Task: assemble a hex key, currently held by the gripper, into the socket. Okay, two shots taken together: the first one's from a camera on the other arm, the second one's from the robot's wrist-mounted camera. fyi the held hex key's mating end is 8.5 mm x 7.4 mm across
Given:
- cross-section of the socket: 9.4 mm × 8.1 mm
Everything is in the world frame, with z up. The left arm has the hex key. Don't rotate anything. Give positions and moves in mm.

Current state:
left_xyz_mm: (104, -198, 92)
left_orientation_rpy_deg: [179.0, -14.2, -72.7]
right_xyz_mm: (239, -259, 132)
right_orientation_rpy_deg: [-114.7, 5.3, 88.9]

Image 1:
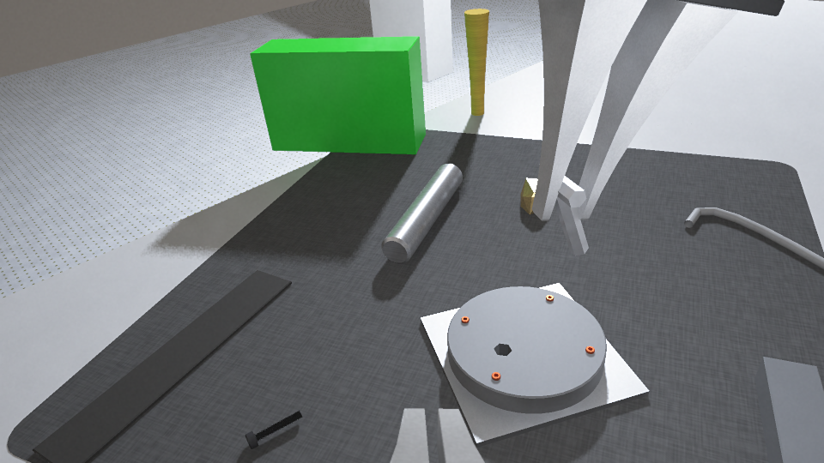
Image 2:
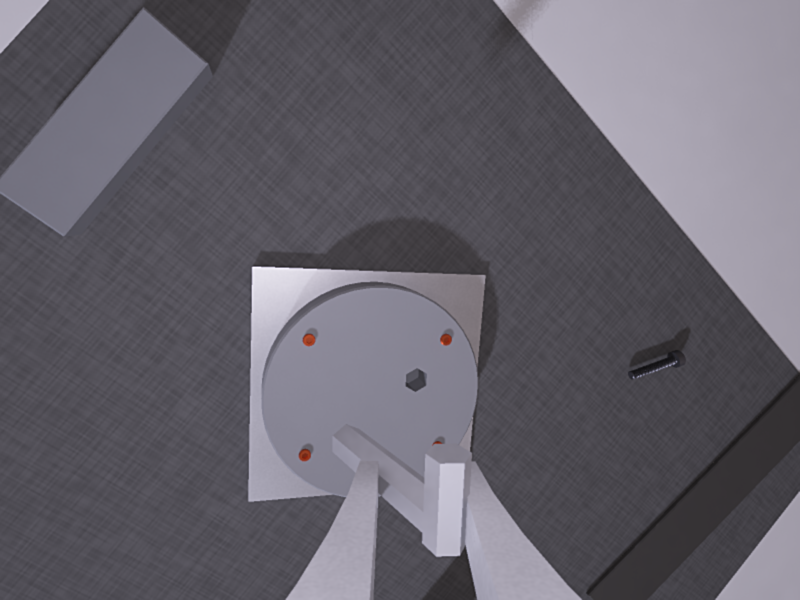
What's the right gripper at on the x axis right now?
239
